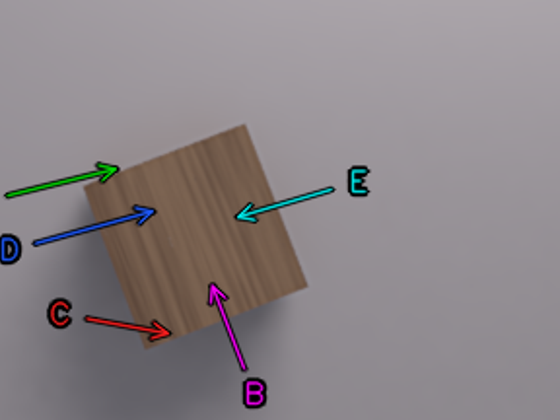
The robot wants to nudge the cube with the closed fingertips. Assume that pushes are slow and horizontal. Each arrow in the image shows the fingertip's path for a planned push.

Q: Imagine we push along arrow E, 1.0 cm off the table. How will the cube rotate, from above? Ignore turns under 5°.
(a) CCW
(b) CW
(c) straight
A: c
